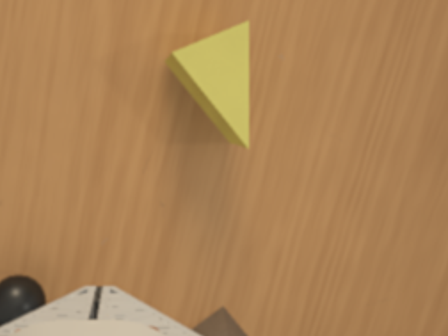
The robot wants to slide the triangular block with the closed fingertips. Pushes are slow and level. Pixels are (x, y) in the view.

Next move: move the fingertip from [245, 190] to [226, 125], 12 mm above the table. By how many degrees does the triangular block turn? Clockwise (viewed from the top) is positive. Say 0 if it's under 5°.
0

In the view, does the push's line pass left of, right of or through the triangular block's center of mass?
Through it

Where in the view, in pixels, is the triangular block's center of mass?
[214, 78]

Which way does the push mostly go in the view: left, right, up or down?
up
